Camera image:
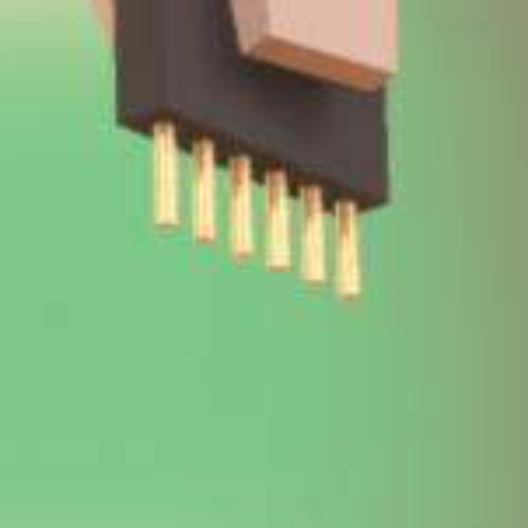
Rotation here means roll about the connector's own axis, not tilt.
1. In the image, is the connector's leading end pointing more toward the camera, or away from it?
Toward
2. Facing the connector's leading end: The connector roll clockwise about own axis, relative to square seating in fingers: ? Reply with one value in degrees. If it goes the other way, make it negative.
+9
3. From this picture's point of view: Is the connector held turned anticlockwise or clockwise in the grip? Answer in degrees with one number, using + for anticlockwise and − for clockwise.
-9
